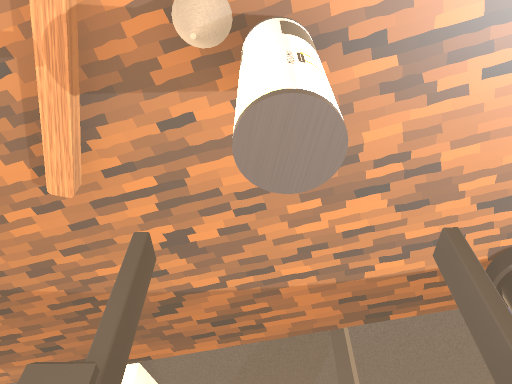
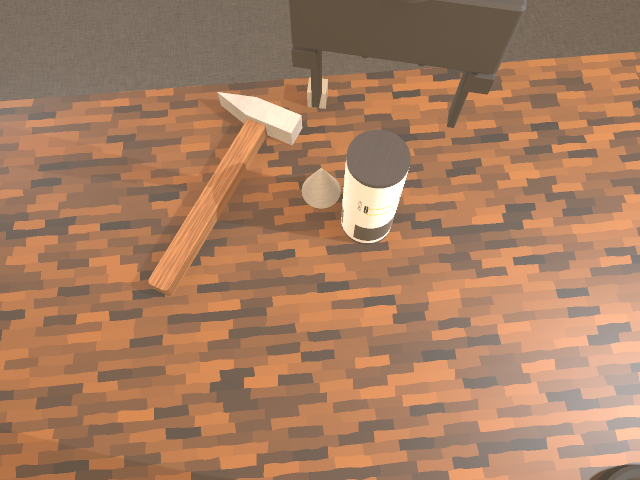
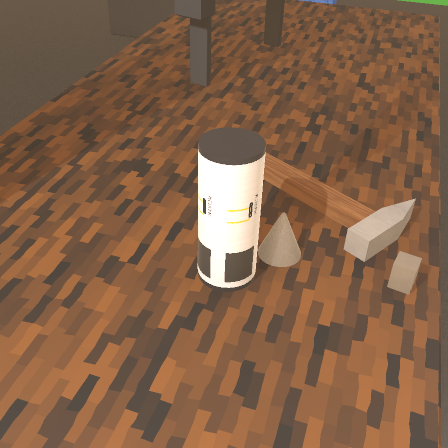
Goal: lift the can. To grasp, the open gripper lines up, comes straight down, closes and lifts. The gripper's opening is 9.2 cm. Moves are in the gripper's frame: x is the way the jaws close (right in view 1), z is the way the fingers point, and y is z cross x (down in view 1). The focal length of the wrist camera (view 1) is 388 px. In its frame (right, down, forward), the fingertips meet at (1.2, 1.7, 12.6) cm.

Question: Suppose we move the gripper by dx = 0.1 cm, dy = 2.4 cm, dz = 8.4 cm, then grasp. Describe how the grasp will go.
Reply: It slips out as the fingers close.

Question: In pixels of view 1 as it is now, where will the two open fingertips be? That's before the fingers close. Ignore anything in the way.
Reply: (197, 166) and (369, 163)

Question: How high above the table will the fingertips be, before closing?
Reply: 11.3 cm
